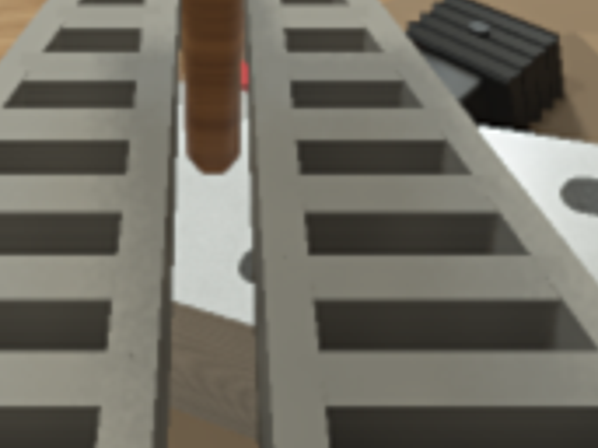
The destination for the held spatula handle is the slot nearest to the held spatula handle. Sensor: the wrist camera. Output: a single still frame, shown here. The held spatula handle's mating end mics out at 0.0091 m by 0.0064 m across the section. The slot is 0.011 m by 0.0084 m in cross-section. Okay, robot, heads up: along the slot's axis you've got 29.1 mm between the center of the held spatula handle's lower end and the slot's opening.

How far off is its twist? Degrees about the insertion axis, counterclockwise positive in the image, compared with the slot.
+25.4
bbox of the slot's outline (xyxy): [238, 245, 295, 287]
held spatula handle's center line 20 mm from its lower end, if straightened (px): (178, 71)
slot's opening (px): (266, 266)
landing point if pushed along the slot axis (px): (256, 283)
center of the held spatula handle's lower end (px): (213, 165)
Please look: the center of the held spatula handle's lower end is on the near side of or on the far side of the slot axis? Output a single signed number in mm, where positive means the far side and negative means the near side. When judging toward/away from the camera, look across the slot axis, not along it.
-2.6
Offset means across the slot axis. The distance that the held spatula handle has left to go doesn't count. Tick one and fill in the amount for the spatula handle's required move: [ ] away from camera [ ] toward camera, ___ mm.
Away from camera, 2.6 mm
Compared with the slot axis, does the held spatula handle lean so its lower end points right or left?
left
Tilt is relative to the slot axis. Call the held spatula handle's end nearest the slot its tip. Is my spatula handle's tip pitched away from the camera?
Yes.
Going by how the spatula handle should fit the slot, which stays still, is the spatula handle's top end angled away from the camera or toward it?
The top end is angled 13.2 degrees toward the camera.
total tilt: 18.0°
